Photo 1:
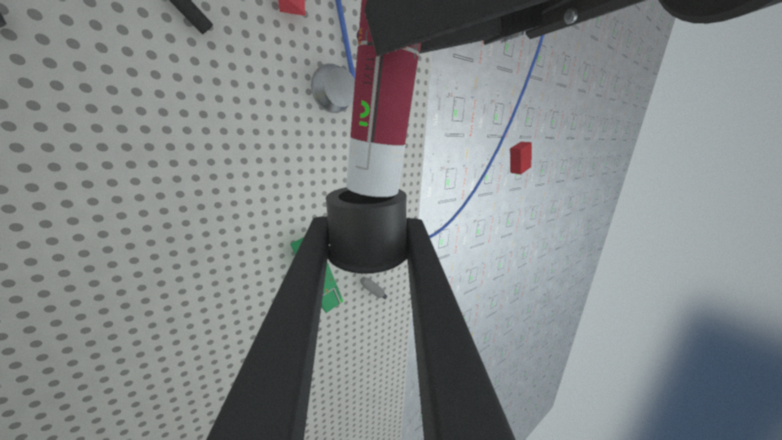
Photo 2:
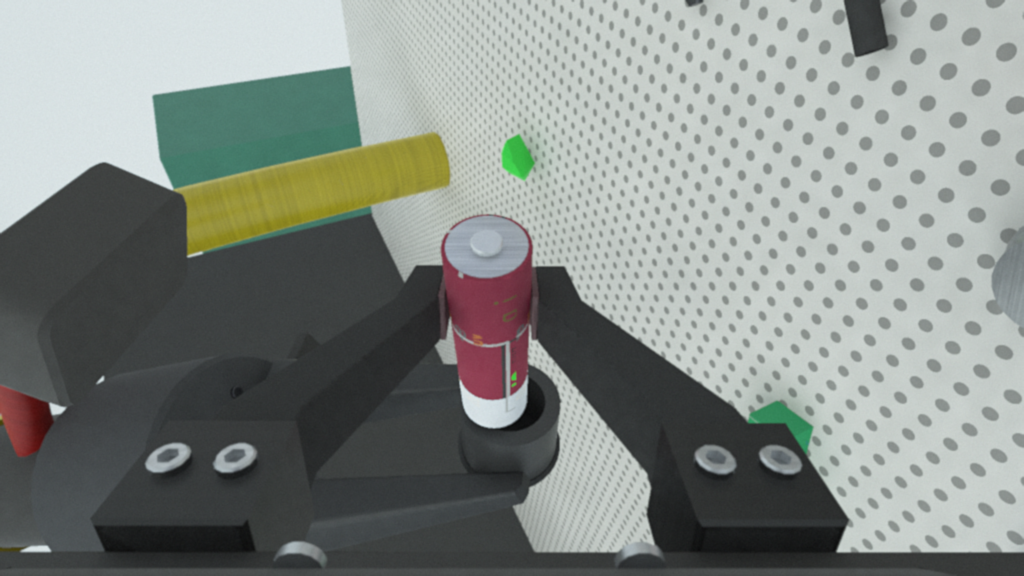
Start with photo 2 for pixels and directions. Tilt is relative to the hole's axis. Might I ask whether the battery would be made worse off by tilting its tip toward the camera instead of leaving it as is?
No
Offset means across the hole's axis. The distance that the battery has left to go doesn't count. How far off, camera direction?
2 mm too close to the camera.
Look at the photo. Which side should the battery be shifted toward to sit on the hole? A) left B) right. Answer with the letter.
B
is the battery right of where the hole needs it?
no
